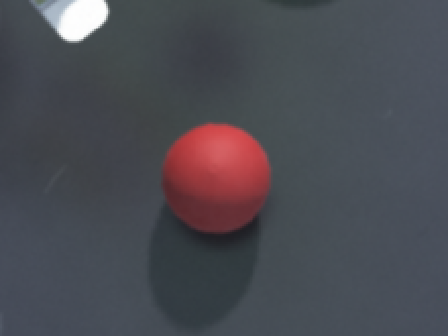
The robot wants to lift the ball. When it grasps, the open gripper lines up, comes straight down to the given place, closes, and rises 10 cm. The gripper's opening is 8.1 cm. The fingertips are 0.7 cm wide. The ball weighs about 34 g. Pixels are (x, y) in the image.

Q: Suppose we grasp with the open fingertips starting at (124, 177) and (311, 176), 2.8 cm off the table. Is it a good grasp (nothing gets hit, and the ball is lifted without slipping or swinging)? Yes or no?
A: Yes
